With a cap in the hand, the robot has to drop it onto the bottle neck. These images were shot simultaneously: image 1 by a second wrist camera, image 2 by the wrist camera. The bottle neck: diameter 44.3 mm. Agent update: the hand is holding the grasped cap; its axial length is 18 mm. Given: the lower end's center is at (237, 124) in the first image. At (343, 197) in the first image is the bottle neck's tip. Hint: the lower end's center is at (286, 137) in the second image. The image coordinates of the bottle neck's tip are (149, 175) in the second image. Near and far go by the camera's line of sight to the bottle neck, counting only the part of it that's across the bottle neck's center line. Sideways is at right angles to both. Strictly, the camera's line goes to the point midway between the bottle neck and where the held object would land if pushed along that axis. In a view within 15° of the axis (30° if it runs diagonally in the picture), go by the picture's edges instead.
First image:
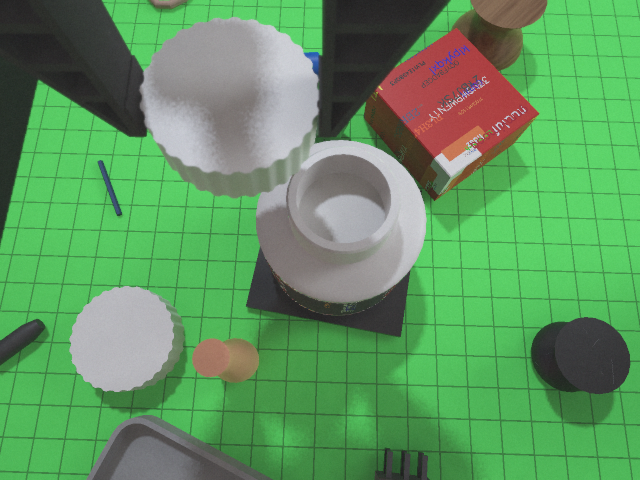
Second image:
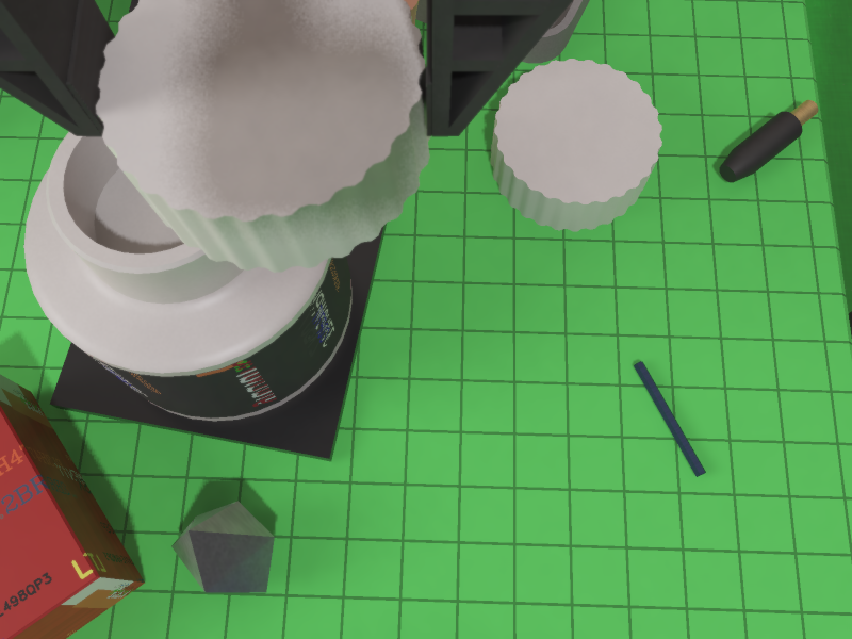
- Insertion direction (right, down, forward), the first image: [0.00, 0.27, 0.96]
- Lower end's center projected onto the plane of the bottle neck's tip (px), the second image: (312, 225)
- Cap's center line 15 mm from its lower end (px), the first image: (232, 98)
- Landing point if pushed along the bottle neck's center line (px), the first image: (253, 169)

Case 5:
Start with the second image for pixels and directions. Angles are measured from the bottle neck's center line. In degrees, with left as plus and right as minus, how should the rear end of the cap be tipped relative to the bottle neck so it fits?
-3°

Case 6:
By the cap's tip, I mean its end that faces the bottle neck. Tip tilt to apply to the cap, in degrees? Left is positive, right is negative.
+3°
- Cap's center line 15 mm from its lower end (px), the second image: (263, 84)
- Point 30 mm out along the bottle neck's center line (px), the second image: (97, 92)

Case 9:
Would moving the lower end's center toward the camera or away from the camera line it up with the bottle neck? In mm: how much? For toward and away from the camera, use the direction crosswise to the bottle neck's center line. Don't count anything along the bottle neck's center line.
Away, 26 mm

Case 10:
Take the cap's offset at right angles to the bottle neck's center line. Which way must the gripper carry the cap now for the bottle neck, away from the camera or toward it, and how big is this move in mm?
Away from the camera, 26 mm.
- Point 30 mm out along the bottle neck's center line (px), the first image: (348, 163)

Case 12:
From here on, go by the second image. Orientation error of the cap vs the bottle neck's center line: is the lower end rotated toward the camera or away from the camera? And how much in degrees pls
Toward, 2 deg
